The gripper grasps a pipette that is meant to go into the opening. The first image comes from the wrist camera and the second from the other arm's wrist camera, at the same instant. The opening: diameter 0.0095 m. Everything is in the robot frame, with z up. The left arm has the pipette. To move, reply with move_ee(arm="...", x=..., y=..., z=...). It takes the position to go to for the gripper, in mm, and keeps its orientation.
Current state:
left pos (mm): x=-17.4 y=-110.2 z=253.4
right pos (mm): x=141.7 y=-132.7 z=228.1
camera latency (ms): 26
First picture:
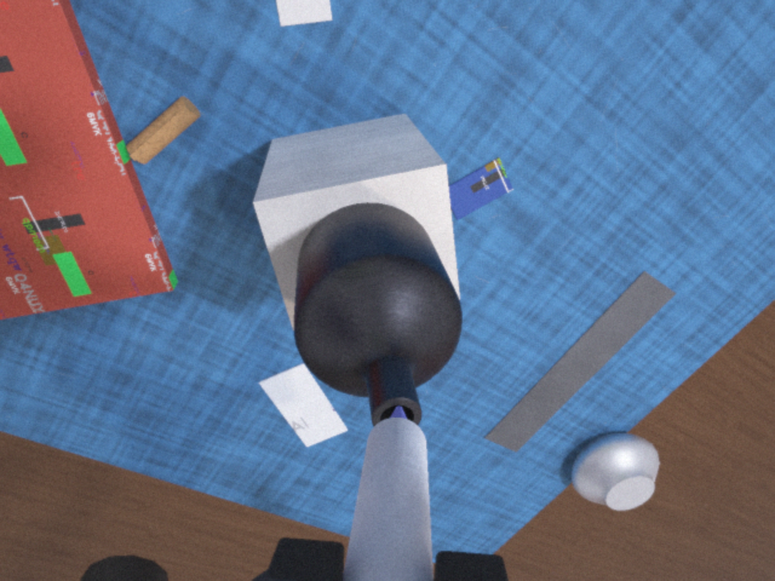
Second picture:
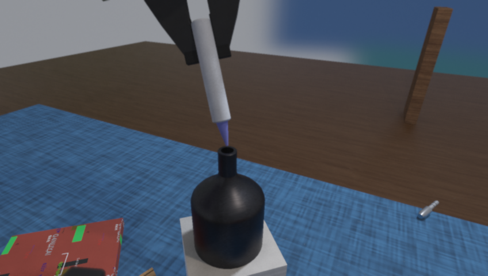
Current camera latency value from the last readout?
26 ms
